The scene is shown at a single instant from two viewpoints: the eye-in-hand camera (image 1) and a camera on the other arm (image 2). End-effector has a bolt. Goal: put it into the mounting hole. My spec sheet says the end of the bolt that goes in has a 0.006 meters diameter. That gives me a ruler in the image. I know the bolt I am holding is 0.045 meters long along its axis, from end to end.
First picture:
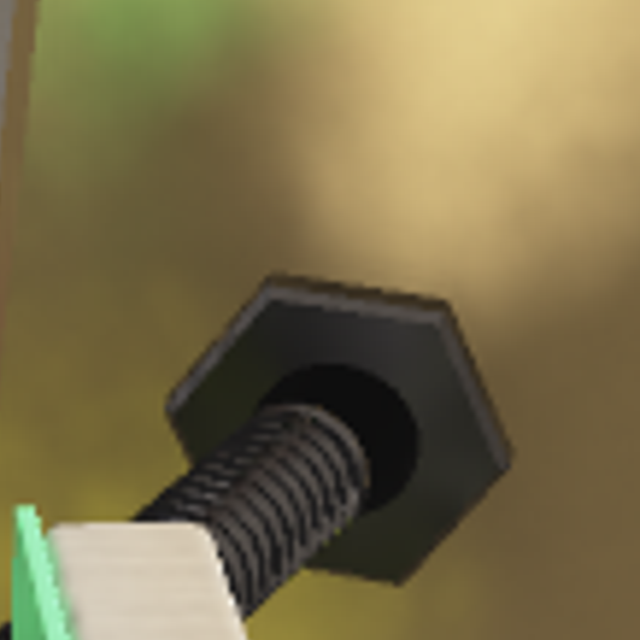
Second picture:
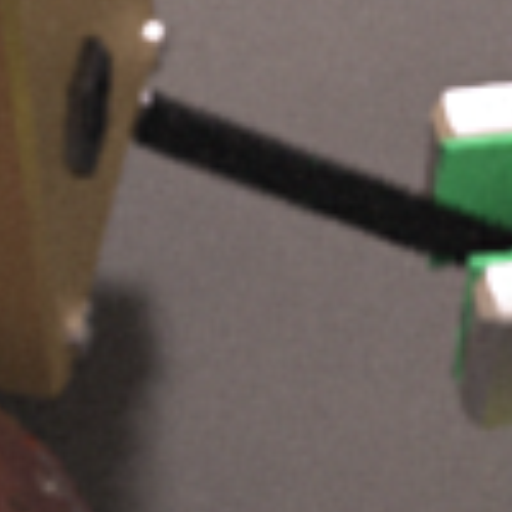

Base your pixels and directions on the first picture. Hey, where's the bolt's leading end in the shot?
(304, 467)

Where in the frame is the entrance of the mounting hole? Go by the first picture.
(334, 441)

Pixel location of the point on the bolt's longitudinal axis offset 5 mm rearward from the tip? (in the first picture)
(254, 510)

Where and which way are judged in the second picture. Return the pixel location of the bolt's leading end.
(143, 117)

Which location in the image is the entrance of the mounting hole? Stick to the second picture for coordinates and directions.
(98, 110)

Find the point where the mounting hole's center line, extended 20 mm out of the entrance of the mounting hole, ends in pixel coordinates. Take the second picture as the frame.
(302, 135)

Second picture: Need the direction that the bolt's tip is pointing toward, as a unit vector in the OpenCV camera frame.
[-0.93, -0.33, 0.19]

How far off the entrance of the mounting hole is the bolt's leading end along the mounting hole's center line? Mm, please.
4.7 mm

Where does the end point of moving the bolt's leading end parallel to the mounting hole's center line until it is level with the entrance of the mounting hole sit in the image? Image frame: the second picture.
(96, 111)

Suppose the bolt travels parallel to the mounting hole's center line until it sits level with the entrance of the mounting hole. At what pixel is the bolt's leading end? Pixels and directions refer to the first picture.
(317, 423)

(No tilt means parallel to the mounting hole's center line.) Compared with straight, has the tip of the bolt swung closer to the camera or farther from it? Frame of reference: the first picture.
closer

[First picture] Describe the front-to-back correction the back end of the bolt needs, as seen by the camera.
Leaning toward the camera

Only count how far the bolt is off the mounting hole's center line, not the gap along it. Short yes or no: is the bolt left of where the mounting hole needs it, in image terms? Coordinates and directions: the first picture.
Yes

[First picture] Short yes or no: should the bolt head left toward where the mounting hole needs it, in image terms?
No

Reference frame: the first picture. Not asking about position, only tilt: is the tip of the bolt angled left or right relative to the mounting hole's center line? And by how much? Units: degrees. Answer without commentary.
16° right

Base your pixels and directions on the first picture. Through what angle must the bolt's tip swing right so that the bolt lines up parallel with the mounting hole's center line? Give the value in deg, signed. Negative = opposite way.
-16

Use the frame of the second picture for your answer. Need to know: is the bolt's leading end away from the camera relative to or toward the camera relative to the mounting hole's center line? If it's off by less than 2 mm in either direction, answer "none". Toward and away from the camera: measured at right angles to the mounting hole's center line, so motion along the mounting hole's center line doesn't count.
none
